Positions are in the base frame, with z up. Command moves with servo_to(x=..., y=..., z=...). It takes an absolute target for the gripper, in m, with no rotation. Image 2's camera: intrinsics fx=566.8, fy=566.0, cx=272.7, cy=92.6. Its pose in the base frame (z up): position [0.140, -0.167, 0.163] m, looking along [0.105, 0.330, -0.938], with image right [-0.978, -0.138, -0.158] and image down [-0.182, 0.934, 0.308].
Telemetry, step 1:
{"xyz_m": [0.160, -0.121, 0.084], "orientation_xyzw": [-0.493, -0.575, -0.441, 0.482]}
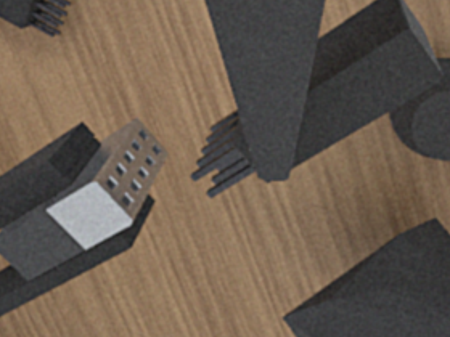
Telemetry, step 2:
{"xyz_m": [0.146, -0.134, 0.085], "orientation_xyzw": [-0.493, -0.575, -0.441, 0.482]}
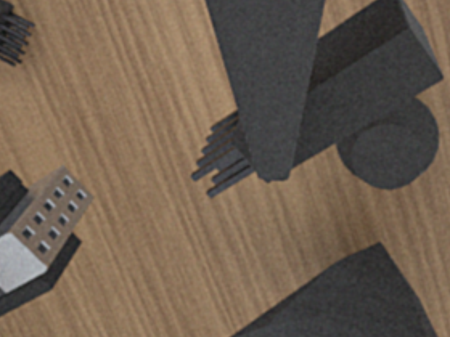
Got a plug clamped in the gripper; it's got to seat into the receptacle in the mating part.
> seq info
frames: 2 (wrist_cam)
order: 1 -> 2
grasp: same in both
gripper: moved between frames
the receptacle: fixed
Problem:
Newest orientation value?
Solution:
[-0.493, -0.575, -0.441, 0.482]

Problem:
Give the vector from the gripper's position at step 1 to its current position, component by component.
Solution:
[-0.014, -0.013, 0.001]

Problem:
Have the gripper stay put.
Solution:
servo_to(x=0.146, y=-0.134, z=0.085)
